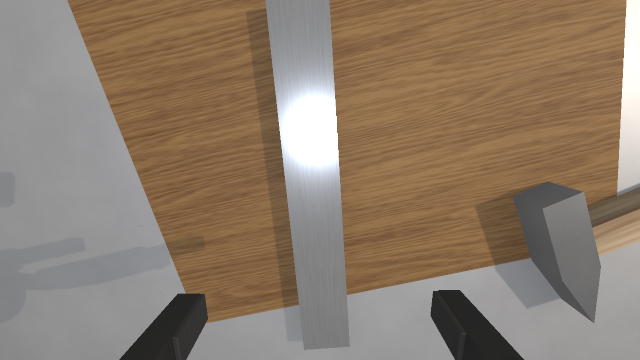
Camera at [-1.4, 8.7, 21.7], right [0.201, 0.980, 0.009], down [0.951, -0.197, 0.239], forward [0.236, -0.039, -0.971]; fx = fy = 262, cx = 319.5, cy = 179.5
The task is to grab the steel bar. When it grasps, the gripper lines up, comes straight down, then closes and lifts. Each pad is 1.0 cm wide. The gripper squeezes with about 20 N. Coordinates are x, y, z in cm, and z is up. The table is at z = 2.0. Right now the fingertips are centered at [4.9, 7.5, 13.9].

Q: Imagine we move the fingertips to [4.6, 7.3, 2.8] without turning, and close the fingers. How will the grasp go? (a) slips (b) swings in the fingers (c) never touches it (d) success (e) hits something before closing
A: d
